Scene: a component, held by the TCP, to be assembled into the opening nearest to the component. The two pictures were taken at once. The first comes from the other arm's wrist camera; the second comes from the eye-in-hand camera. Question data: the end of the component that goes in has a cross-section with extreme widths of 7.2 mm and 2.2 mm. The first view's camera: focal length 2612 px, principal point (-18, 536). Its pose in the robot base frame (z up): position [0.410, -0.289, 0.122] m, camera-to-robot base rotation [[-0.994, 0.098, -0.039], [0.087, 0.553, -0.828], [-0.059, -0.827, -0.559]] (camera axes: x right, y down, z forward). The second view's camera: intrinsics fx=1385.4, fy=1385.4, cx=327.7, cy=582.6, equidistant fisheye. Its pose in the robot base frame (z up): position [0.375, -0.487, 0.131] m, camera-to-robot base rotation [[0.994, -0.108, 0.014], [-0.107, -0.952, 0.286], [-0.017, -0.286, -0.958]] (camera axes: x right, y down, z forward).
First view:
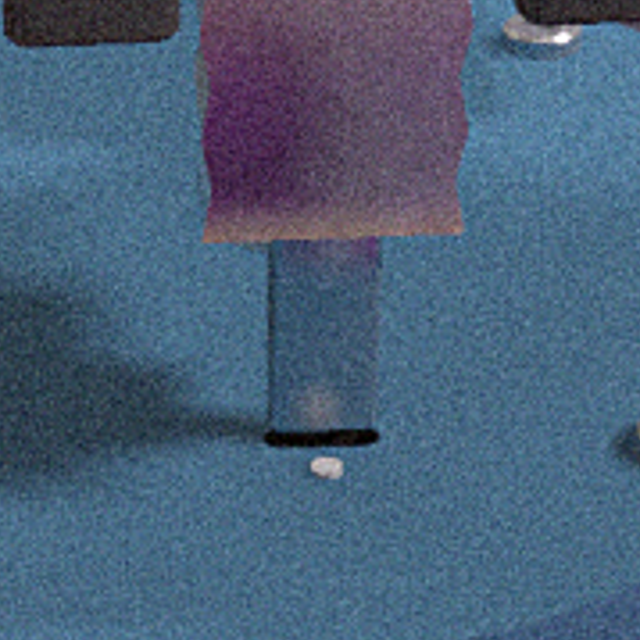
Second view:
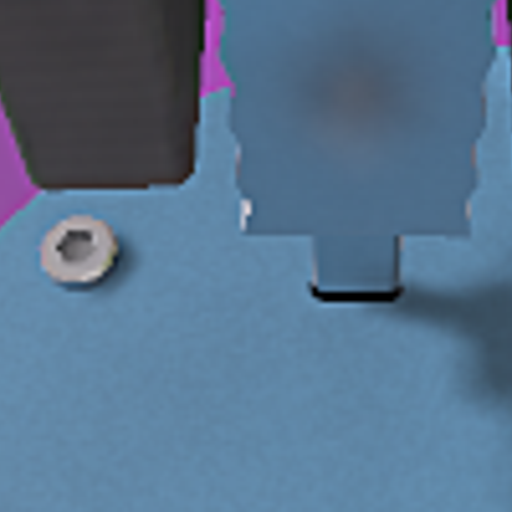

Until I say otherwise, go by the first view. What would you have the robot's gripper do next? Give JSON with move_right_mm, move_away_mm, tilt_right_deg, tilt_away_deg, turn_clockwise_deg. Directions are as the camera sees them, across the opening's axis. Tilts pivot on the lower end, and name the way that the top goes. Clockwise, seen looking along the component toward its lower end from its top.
{"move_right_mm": 0.0, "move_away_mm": 0.0, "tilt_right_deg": 0, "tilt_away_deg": 0, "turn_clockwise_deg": 0}
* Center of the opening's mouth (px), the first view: (321, 437)
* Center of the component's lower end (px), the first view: (321, 421)
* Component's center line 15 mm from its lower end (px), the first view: (325, 215)
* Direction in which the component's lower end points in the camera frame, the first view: [0.06, 0.83, 0.56]
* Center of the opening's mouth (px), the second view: (356, 287)
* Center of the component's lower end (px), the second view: (356, 280)
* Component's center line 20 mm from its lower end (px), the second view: (356, 138)
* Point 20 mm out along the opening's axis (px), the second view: (356, 148)
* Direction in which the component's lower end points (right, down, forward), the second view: [0.02, 0.29, 0.96]
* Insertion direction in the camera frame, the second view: [0.02, 0.29, 0.96]
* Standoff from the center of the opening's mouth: 1.2 mm
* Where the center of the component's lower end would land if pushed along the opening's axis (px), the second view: (356, 287)
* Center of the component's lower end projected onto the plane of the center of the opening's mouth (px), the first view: (321, 437)
